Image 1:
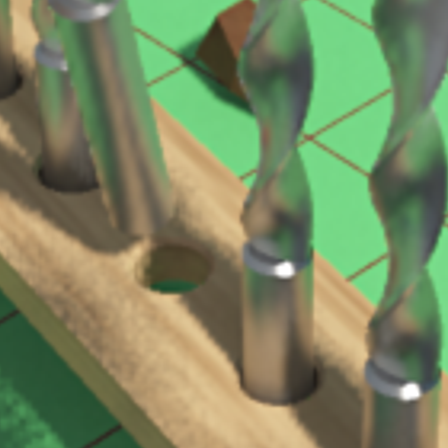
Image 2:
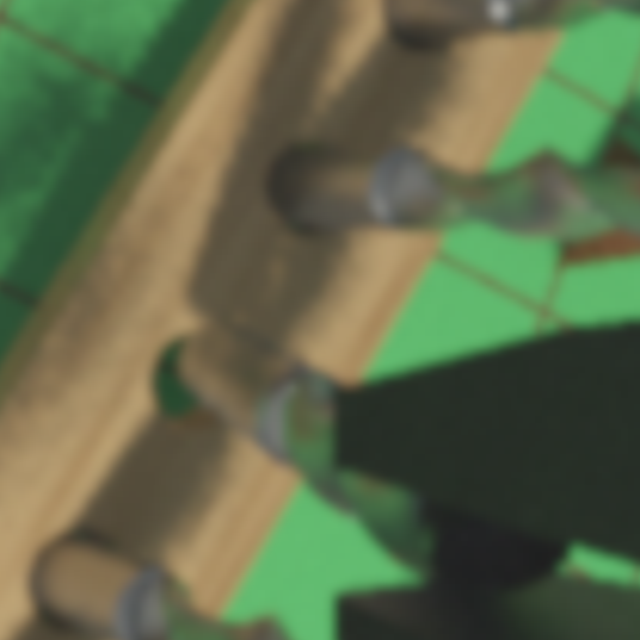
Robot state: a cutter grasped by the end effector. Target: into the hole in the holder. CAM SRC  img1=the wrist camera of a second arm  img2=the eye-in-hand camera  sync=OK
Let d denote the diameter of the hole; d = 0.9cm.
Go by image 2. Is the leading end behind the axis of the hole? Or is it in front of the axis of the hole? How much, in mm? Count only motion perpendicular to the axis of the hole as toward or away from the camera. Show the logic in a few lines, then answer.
Image 2: leading end at (220, 361), hole at (196, 379)
Image 1: leading end at (142, 210), hole at (171, 265)
Let g be the gap along the axis, d the offset away from image 2's camera, and s the offset downward in image 2
s ≈ -2.1 mm
In image 2 it looks 1.9 mm out along the axis: 0.45 g + 0.89 d + 0.01 s = 1.9
In image 1 it looks 6.4 mm out along the axis: 0.76 g + 0.53 d - 0.38 s = 6.4
Solving: g = 9.1 mm, d = -2.4 mm
=> 2.4 mm in front

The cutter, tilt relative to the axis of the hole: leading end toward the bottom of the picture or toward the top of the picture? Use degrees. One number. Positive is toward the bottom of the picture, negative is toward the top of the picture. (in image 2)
-5

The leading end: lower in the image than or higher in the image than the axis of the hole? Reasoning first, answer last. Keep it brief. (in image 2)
Leading end at (220, 361), hole at (196, 379)
Gap along the axis ≈ 9.0 mm
Pushed straight in, it lands at (178, 353)
Its miss has a component of 21.9 px toward the top of the picture
Scale that way ≈ 10.41 px/mm
Offset = 21.9 / 10.41 = 2.1 mm
=> Higher

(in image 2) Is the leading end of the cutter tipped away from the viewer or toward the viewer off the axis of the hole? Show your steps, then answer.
Leading end at (220, 361)
50 mm back along its center line: (331, 437)
If it were straight, that would be at (533, 417)
The difference has a component of 177.4 px toward the viewer
At about 11.92 px/mm, that's 177.4 / 11.92 = 14.9 mm
Its tail end leans asin(14.9 / 50) = 17° that way, so its leading end points away from the viewer
=> Away

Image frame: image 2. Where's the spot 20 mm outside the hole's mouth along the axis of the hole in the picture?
(295, 399)

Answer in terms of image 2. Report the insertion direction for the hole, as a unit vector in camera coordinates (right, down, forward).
[-0.37, 0.00, 0.93]

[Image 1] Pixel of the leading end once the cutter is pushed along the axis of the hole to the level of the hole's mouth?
(145, 269)

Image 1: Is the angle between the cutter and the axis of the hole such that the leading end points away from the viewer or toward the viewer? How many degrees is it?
17° away
